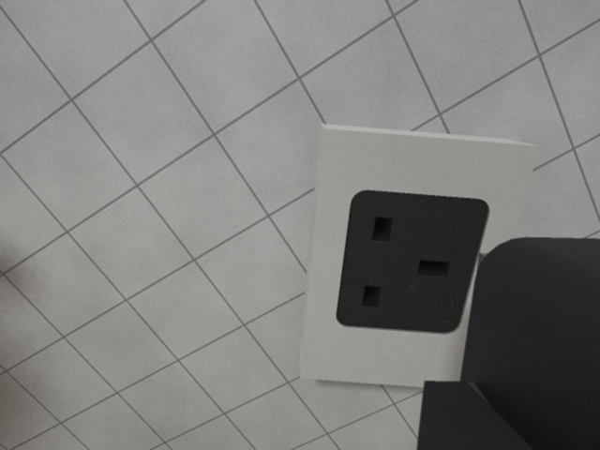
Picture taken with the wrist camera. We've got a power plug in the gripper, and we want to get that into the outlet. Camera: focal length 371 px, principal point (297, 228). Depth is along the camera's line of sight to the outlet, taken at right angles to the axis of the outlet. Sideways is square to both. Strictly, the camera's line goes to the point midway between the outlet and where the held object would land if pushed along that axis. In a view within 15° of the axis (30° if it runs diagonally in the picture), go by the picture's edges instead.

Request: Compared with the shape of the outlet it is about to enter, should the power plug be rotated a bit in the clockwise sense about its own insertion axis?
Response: Yes
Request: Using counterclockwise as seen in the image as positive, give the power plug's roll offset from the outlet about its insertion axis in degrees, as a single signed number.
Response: 3
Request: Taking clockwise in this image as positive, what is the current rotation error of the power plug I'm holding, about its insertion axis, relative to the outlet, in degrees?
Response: -3°
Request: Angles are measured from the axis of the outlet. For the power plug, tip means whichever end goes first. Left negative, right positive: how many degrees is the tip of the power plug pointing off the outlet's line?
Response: -4°
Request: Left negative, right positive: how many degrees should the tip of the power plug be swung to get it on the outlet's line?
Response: 4°
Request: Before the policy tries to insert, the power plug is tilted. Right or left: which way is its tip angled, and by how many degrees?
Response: Left, 4 degrees
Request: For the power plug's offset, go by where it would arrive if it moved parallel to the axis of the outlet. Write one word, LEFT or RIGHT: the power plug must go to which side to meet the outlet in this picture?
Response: LEFT
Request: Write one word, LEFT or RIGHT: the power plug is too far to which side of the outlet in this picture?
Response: RIGHT
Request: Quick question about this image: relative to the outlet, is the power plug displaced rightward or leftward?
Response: It's displaced rightward.
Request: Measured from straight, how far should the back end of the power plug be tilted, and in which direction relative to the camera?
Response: 4°, away from the camera
